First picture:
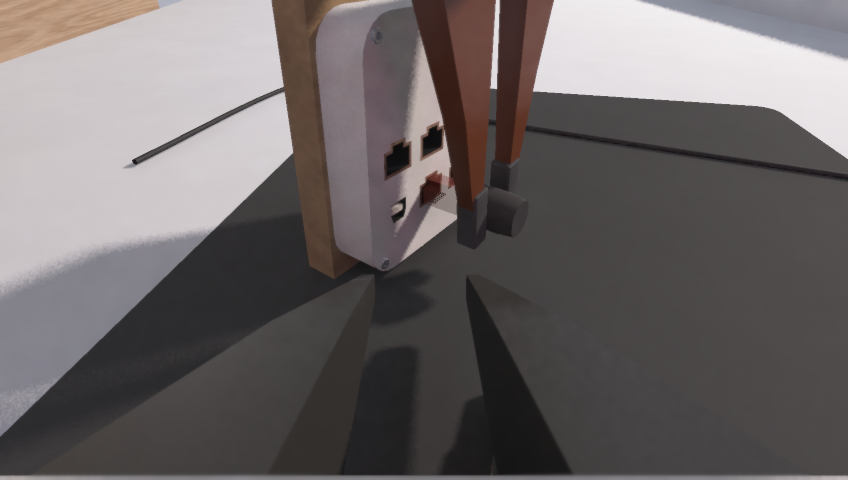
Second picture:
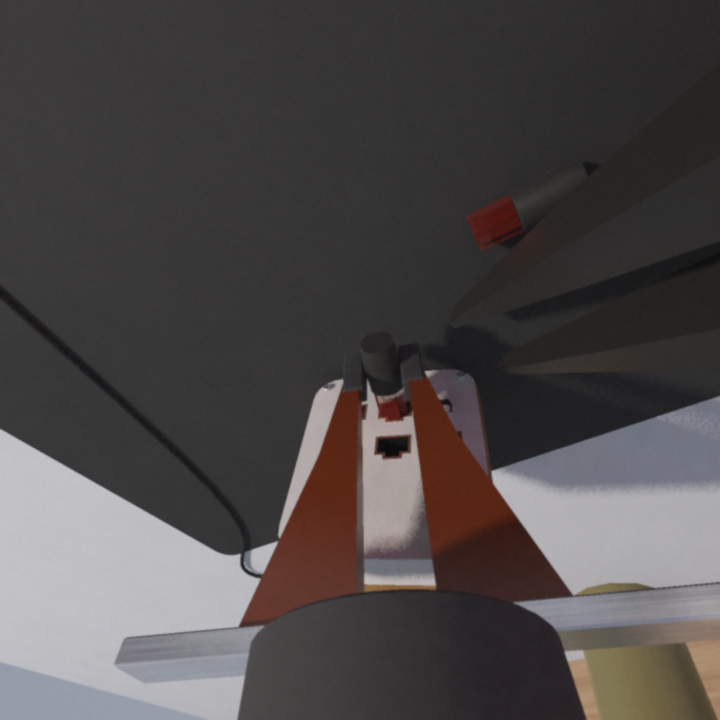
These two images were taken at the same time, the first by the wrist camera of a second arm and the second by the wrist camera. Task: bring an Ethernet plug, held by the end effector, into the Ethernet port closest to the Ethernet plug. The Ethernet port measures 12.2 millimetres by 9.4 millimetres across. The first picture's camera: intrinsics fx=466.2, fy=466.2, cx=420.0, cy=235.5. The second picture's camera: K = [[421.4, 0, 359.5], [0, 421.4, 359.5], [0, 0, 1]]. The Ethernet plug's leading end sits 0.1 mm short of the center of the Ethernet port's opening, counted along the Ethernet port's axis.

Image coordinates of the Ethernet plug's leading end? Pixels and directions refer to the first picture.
(431, 188)

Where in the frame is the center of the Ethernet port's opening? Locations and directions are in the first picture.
(430, 189)

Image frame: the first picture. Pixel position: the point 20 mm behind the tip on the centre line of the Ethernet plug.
(478, 204)

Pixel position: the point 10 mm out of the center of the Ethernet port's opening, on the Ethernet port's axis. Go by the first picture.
(453, 197)

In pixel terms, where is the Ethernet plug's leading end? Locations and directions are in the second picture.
(393, 410)

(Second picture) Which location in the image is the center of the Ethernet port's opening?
(395, 409)

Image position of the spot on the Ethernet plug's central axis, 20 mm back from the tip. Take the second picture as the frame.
(385, 375)

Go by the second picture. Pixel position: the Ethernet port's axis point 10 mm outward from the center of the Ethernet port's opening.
(390, 392)

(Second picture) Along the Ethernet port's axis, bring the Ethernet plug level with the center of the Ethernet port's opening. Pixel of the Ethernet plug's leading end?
(393, 410)

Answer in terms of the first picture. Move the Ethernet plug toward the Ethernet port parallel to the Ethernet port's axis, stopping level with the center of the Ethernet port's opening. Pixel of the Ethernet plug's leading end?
(431, 188)
